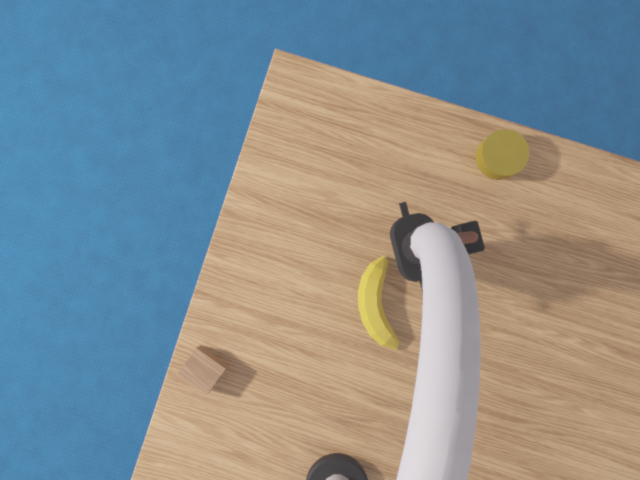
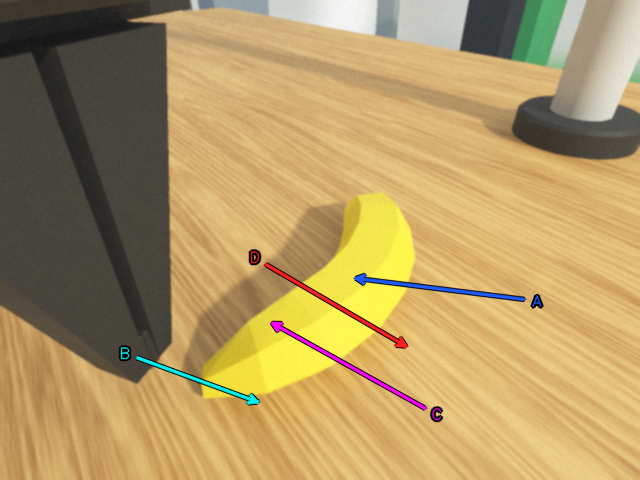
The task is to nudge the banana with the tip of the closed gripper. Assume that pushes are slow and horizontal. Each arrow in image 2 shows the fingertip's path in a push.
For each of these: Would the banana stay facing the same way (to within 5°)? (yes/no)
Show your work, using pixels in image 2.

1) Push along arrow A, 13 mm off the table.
Center of mass: (348, 274)
Path: (523, 299) to (356, 278)
Looking along the push, its line passes 1 mm left of the center of mass.
That leaves almost no lever to turn it.
Answer: yes
